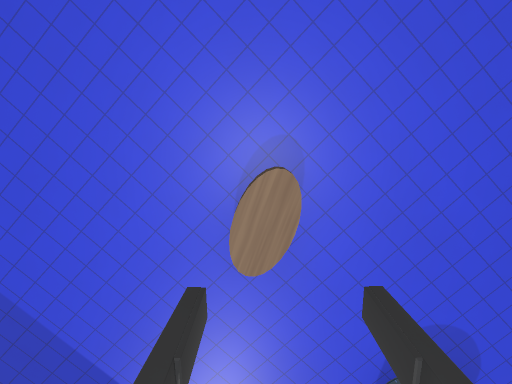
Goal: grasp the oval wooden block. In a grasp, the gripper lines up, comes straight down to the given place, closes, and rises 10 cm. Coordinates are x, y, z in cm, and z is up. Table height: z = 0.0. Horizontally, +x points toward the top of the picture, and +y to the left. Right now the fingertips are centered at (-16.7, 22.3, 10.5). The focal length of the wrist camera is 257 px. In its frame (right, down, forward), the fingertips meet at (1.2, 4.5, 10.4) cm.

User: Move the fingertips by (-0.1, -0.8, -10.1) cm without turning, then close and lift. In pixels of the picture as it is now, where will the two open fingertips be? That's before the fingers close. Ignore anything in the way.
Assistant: (241, 225) and (321, 224)

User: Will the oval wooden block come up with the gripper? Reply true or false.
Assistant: false
